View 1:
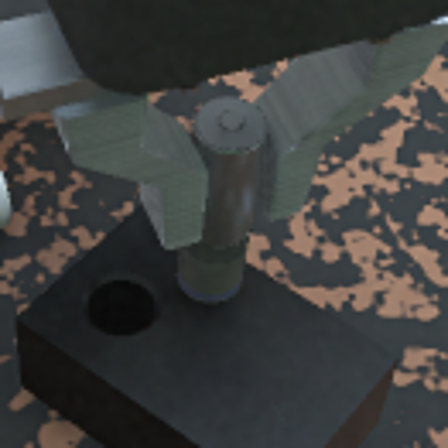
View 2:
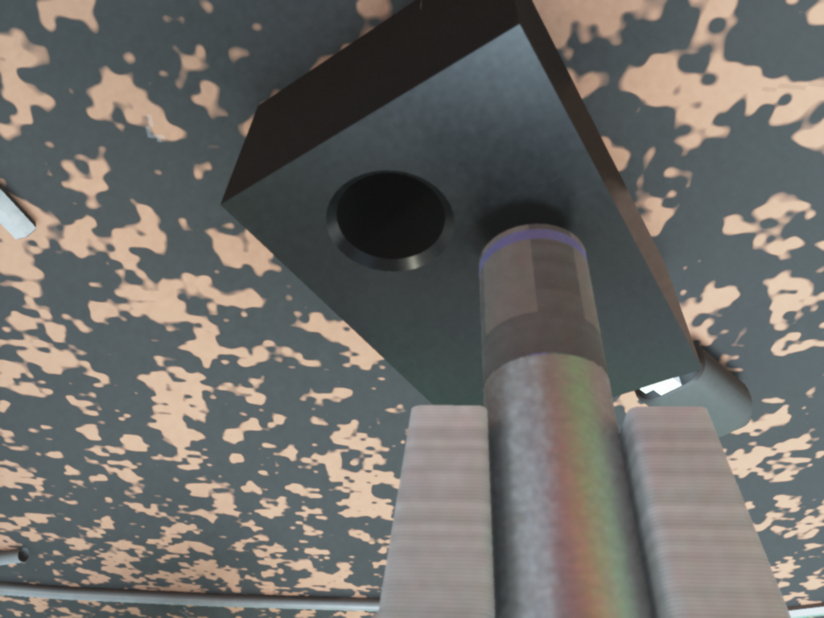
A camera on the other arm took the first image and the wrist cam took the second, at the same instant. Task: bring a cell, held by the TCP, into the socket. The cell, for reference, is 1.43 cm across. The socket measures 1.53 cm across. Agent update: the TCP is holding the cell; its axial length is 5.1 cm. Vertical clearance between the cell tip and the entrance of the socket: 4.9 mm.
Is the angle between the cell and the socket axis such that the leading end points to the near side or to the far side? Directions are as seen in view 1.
Far side
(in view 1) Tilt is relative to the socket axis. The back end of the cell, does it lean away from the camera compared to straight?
No
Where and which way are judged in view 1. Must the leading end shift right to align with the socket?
No
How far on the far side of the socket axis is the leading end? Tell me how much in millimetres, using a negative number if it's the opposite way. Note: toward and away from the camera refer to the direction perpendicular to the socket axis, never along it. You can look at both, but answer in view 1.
5.4
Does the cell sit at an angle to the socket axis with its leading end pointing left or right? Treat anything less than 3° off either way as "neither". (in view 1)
neither
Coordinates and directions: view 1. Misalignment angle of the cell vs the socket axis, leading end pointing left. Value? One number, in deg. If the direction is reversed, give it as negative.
1
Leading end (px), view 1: (209, 276)
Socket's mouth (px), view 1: (121, 303)
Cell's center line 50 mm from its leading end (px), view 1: (230, 123)
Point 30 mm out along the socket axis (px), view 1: (124, 212)
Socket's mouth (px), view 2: (390, 224)
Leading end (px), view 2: (531, 260)
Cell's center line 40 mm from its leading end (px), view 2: (564, 560)
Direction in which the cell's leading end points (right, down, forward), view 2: [0.04, -0.77, 0.64]
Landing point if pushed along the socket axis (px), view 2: (528, 237)
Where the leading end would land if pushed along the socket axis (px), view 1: (207, 290)
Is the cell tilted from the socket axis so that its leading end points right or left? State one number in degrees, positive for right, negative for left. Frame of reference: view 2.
1
